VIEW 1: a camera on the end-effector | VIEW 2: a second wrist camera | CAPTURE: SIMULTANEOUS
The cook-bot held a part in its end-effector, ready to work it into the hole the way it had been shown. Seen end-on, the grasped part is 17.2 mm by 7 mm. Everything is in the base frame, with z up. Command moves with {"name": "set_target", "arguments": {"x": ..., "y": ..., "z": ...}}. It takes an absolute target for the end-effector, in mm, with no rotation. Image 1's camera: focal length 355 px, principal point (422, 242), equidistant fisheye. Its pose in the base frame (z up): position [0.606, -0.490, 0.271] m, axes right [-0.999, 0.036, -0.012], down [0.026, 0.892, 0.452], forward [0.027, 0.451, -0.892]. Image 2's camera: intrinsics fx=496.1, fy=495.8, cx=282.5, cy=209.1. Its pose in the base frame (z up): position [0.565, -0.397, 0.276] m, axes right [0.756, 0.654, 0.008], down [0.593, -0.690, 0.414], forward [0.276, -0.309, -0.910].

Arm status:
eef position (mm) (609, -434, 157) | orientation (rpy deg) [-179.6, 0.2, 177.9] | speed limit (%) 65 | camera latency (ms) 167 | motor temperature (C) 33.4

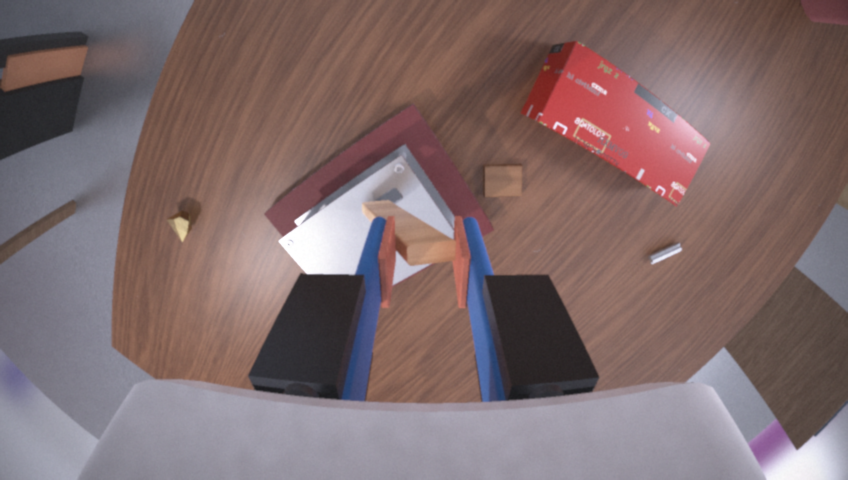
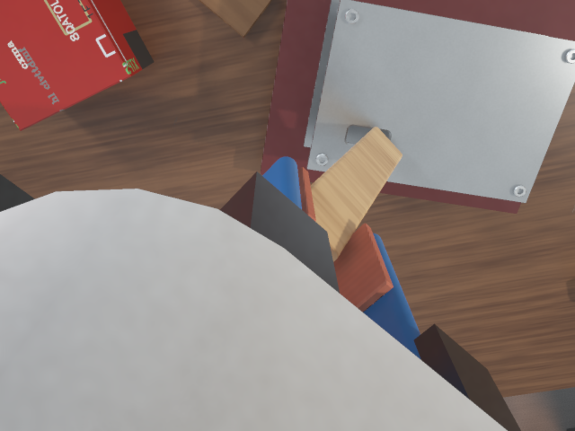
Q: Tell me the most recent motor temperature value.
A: 33.4 C
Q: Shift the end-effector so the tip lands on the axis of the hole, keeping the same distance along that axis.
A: {"name": "set_target", "arguments": {"x": 603, "y": -436, "z": 157}}
